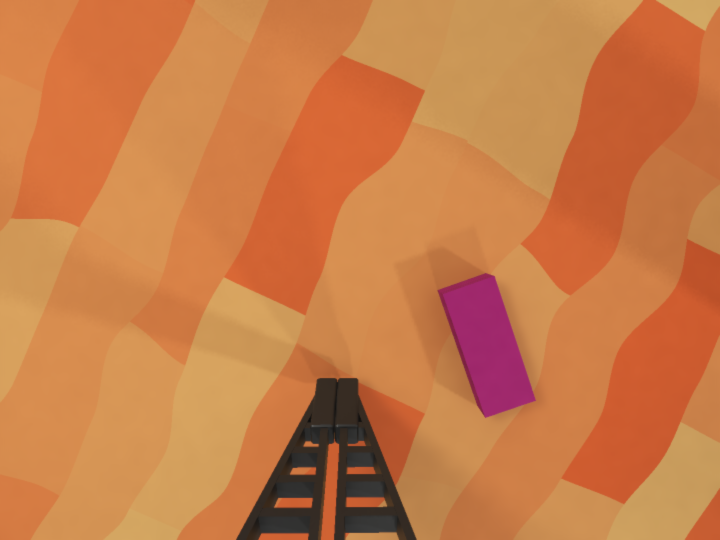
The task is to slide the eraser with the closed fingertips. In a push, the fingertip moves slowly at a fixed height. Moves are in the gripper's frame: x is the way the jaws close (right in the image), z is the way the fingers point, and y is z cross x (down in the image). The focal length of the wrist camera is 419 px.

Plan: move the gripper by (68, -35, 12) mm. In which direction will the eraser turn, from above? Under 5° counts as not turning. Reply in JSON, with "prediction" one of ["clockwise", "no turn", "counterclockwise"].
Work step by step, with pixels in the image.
The push goes from (337, 386) to (502, 295).
In the image, it goes mostly right.
The center of mass is at (485, 344).
The push's line passes above the center of mass.
Pushing right, above the center of mass, turns it clockwise.
Answer: {"prediction": "clockwise"}
